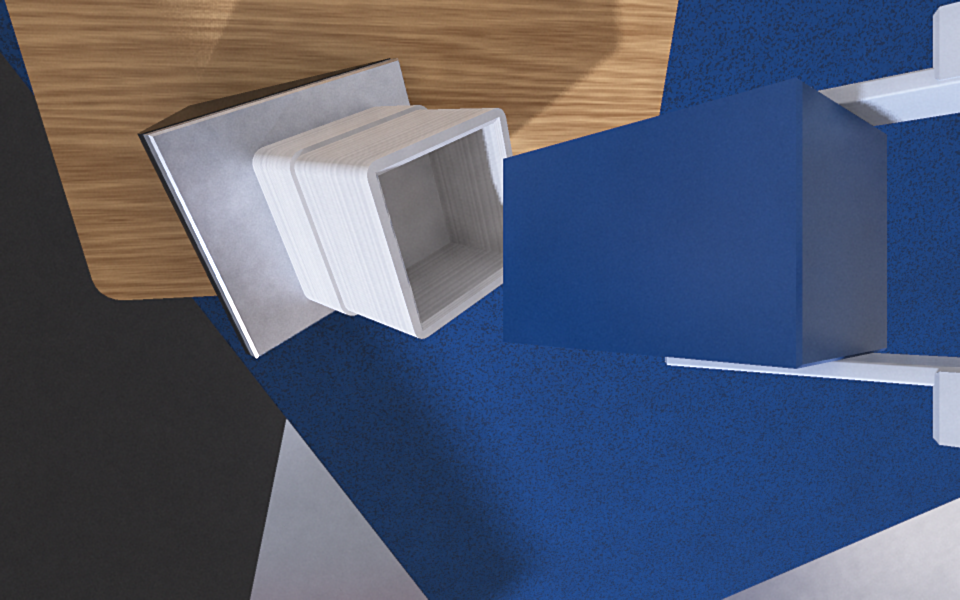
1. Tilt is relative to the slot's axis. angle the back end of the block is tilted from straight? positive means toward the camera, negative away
+8°

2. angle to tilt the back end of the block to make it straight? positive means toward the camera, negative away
-8°

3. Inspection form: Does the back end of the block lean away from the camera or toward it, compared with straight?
The back end leans 8° toward the camera.

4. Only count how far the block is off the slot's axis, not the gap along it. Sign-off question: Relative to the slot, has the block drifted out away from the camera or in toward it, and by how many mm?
In toward the camera, 7.9 mm

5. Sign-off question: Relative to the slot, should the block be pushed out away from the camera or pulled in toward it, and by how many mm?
Out away from the camera, 7.9 mm

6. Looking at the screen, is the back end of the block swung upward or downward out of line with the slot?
upward

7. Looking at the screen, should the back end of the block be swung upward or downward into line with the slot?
downward

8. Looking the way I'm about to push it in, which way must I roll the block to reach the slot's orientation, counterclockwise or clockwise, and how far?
Counterclockwise, 28°.

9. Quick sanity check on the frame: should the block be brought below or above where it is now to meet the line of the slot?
Above

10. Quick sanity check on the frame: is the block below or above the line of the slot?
Below
